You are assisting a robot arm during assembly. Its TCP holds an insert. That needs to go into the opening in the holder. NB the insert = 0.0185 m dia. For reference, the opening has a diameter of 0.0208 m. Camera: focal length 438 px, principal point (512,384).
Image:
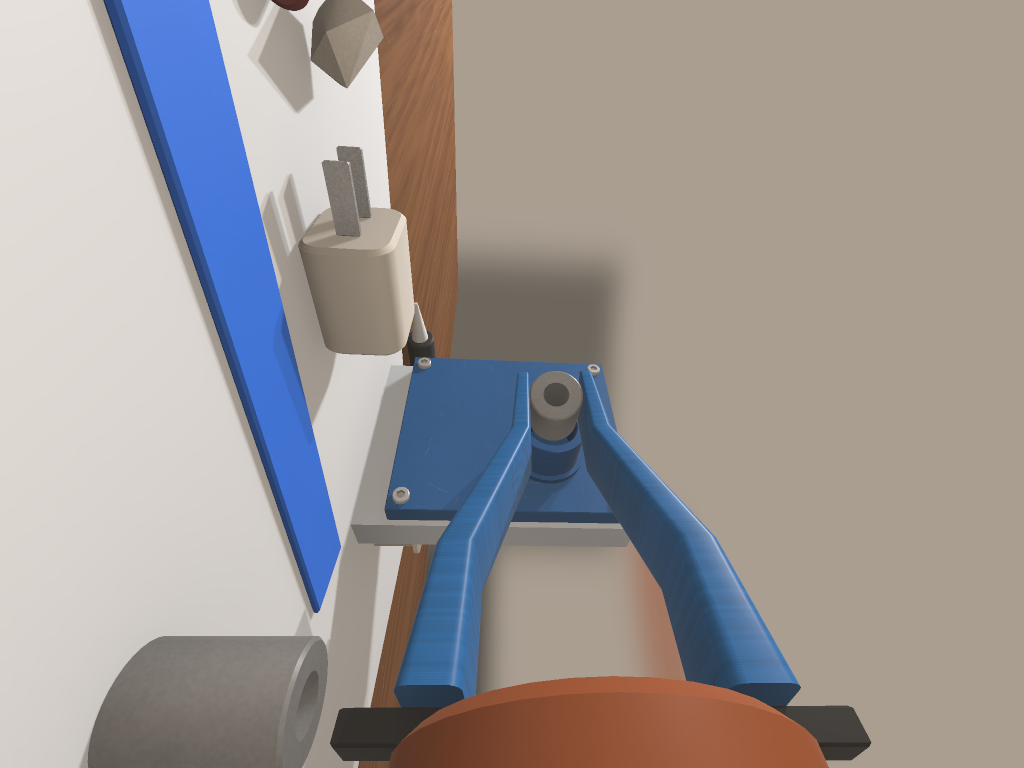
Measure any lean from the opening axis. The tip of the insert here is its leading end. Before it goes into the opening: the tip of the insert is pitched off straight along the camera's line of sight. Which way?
Away from the lens
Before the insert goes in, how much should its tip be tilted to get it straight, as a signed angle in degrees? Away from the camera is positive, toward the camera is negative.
-21°
